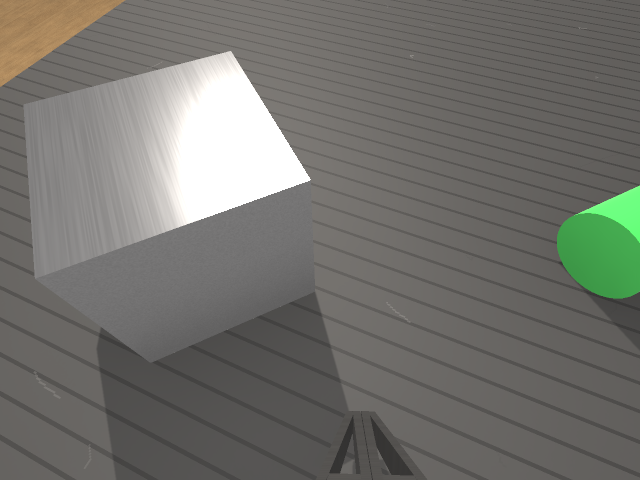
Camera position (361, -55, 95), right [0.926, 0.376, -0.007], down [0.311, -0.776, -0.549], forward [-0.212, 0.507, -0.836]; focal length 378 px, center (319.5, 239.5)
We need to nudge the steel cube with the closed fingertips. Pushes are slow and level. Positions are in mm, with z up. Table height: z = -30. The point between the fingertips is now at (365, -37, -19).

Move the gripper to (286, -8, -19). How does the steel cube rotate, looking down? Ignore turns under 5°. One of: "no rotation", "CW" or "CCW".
CW
